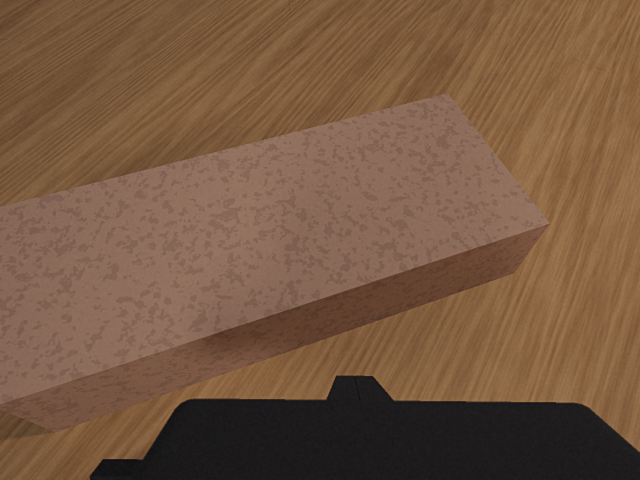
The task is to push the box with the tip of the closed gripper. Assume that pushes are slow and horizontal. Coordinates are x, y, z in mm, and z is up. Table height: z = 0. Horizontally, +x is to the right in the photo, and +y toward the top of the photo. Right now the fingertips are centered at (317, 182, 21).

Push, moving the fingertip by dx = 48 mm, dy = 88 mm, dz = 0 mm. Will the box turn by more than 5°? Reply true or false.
true

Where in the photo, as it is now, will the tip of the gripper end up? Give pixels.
(460, 172)

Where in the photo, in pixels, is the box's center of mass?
(275, 242)
